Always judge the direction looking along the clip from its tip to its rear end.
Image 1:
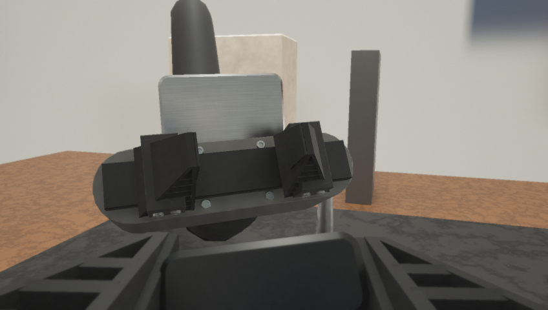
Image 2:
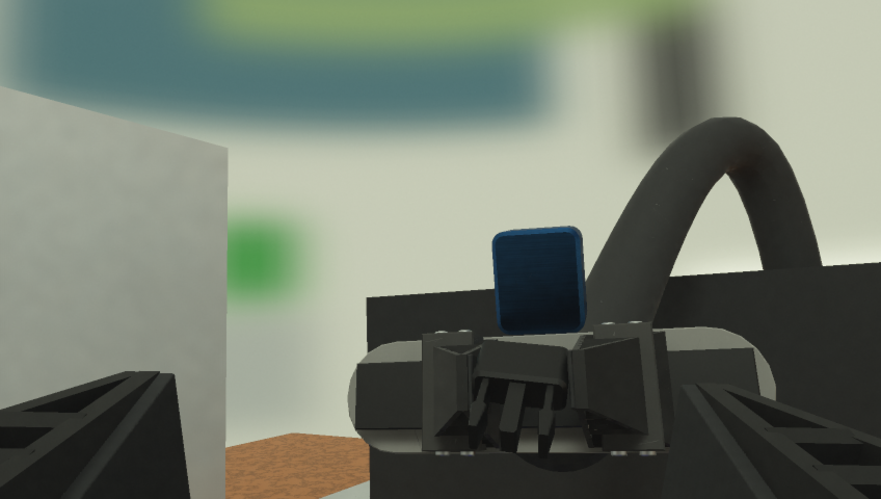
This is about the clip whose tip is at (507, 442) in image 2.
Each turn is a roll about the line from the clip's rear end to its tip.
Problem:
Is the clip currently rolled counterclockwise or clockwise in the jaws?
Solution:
Clockwise
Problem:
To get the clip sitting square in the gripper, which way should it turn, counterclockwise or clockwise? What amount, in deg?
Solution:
Counterclockwise, 8°
